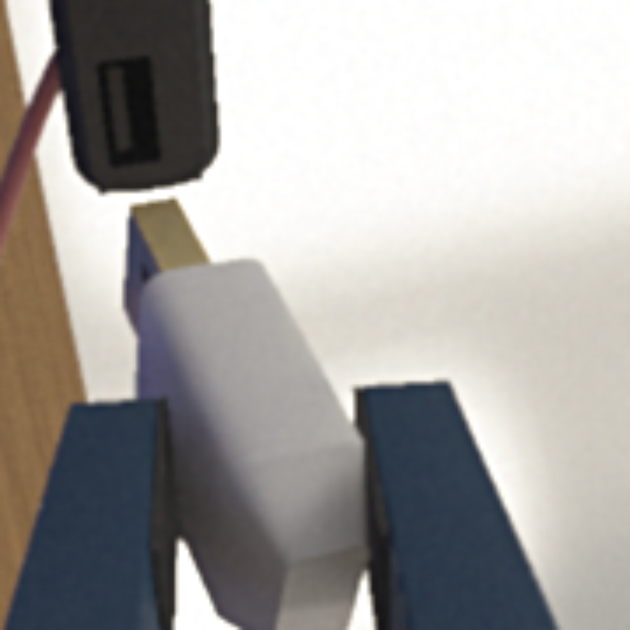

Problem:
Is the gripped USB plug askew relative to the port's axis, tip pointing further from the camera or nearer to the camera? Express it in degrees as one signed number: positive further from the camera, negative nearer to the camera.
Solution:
-1

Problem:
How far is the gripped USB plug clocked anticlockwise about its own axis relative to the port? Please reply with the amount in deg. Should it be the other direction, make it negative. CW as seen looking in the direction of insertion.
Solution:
-9

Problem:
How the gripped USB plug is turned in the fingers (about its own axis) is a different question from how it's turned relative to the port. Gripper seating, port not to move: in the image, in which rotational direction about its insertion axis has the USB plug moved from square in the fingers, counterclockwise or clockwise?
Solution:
Clockwise

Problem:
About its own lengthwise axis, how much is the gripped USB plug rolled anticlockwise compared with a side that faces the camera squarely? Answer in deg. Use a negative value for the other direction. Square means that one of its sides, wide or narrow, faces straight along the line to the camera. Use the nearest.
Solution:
-22

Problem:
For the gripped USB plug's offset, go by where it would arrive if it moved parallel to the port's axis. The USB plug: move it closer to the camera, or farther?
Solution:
Closer

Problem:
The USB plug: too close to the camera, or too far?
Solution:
Too far

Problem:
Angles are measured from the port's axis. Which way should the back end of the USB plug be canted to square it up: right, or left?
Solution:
It should be canted left.
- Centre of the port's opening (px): (129, 113)
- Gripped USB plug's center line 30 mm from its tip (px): (276, 512)
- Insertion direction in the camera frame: [-0.17, -0.74, 0.65]
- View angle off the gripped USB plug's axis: 45°
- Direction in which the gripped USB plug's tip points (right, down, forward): [-0.37, -0.71, 0.60]

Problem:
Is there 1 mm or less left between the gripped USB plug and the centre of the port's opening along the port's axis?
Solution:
No
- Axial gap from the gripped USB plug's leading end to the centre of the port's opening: 15.8 mm
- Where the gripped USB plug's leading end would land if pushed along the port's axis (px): (131, 138)
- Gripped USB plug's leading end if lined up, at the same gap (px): (147, 225)
